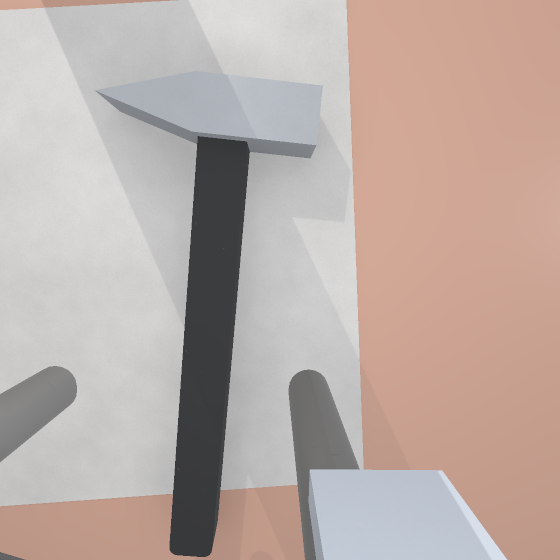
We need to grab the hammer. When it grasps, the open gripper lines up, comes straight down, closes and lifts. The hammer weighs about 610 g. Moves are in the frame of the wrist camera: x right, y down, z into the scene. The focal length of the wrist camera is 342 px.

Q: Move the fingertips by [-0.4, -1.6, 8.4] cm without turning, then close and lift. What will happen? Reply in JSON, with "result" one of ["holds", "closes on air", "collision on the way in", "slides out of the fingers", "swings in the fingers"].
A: {"result": "swings in the fingers"}

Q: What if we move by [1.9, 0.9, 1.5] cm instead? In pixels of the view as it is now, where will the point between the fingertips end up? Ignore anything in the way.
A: [246, 400]

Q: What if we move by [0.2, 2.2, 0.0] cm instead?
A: [188, 455]

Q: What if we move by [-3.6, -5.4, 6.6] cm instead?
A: [150, 244]

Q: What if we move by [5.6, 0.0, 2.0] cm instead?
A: [342, 372]
